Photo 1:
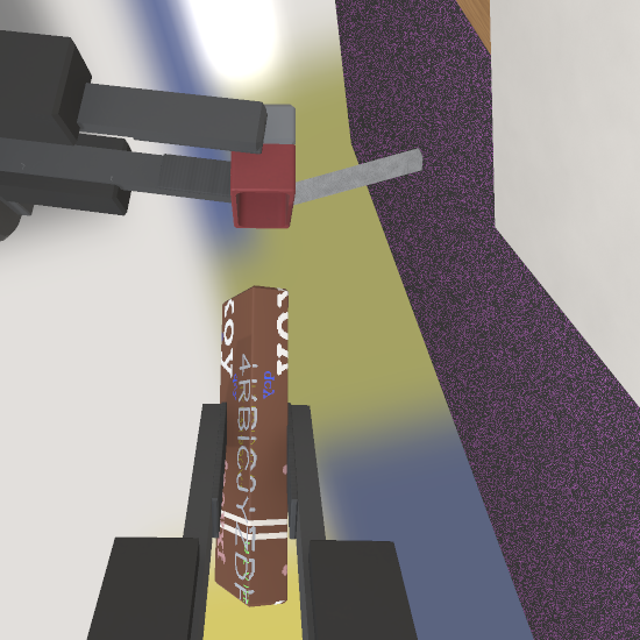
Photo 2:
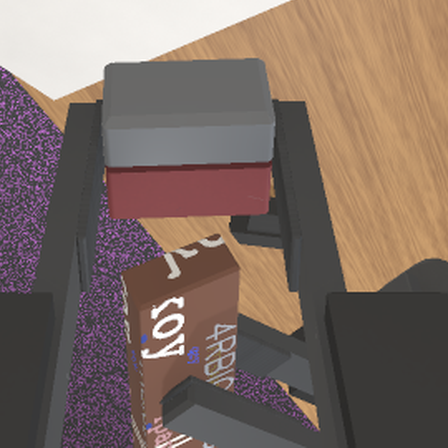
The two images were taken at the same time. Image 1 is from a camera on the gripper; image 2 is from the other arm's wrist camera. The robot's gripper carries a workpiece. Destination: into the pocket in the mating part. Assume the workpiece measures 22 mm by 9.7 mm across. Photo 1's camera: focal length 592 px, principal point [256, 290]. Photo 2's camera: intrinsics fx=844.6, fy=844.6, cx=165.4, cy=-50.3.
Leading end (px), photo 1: [253, 295]
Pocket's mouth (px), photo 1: [262, 211]
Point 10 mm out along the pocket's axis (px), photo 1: [261, 247]
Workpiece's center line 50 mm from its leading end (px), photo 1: [250, 499]
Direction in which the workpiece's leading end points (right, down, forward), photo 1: [0.02, -0.97, 0.23]
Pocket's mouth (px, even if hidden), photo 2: [186, 182]
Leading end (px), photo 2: [180, 268]
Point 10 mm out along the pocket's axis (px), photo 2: [186, 218]
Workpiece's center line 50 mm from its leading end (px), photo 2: [182, 403]
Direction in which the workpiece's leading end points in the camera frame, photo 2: [-0.02, -0.83, -0.56]
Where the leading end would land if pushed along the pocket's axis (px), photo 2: [179, 191]
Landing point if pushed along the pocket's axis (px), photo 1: [255, 213]
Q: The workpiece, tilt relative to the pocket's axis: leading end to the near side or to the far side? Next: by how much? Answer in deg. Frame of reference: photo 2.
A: 0.0°
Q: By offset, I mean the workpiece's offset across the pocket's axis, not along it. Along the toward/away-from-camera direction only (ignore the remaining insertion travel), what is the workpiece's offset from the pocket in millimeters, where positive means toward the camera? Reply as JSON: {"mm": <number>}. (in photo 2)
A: {"mm": 2.0}
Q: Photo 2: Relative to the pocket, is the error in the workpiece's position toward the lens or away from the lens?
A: Toward the lens
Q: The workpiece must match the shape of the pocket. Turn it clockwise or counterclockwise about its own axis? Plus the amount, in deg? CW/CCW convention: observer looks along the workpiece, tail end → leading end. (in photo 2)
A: Counterclockwise, 22.7°
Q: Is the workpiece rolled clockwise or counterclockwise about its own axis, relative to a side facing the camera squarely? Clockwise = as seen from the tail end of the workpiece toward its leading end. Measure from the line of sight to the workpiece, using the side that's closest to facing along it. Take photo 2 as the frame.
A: Clockwise
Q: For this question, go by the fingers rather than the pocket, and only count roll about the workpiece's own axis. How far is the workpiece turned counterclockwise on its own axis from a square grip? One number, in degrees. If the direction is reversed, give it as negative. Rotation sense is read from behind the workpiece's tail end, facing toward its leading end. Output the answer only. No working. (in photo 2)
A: -22.7
